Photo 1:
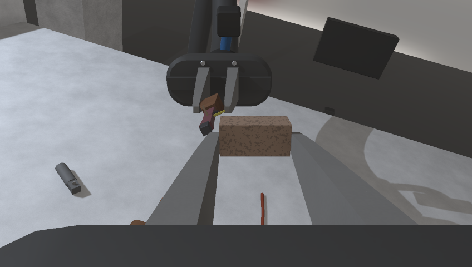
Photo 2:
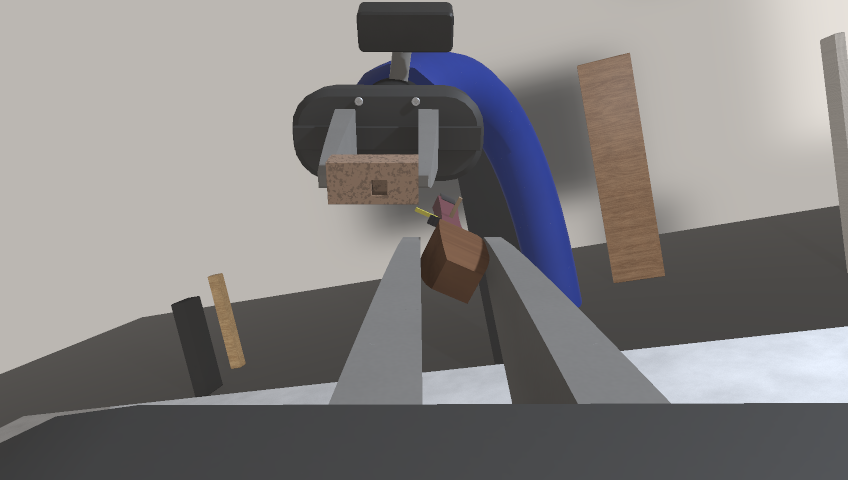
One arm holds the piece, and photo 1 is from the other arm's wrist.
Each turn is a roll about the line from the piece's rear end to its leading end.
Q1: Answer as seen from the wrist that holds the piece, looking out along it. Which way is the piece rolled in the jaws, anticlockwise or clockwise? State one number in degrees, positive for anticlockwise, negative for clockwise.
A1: -25
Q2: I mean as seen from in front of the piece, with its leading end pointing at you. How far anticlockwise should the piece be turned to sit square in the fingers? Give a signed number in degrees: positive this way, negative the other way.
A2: -25
